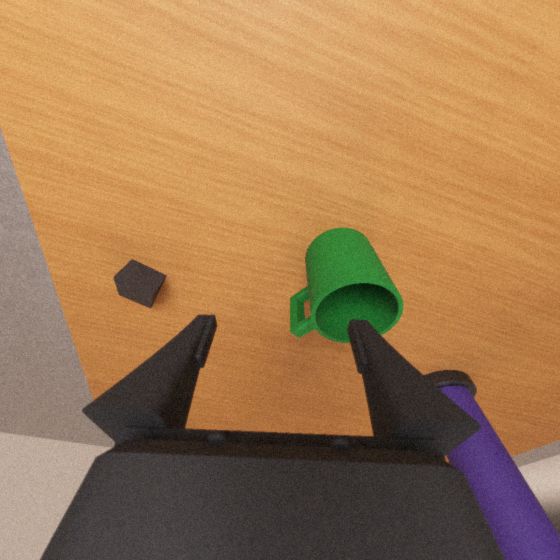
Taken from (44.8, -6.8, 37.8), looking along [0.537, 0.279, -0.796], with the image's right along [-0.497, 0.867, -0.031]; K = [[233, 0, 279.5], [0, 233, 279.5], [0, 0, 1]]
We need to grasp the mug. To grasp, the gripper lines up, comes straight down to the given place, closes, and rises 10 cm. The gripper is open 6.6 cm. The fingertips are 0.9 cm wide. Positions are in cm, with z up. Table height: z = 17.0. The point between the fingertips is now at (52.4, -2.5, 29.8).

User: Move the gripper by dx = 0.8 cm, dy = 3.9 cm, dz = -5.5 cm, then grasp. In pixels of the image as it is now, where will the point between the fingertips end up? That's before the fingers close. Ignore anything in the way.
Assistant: (323, 292)

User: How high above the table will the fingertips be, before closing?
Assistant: 7.3 cm

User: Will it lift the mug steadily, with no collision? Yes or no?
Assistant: Yes

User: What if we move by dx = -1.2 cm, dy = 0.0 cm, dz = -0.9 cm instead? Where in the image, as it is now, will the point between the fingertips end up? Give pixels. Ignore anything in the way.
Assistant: (294, 295)

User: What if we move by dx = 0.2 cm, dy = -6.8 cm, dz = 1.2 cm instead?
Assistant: (123, 284)

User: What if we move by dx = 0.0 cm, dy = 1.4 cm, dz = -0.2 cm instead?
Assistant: (305, 328)

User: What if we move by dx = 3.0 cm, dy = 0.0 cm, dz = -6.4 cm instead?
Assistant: (264, 283)
